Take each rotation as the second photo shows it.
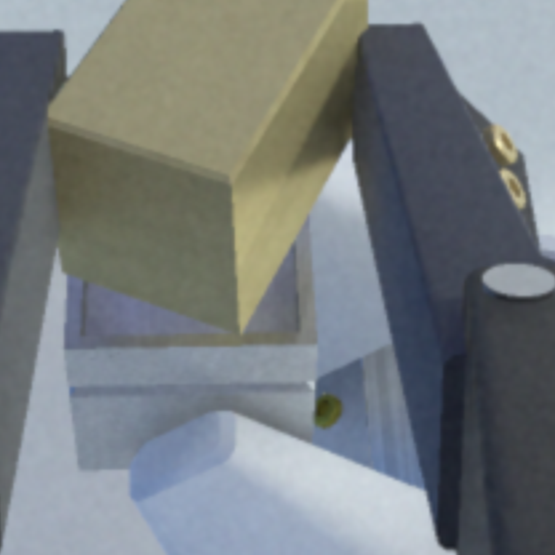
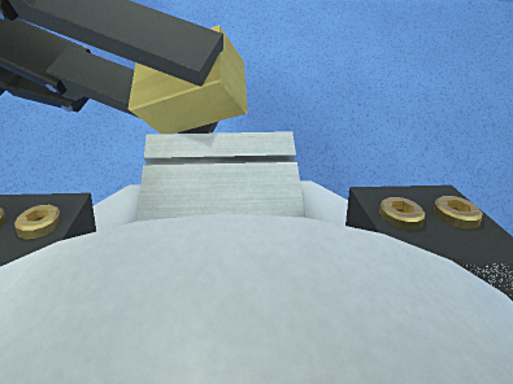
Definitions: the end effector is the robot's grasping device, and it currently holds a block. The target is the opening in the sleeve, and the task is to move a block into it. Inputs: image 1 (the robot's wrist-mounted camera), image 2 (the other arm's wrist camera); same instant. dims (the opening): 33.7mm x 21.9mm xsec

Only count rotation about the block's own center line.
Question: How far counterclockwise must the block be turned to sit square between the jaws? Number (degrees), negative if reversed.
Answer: -26.1
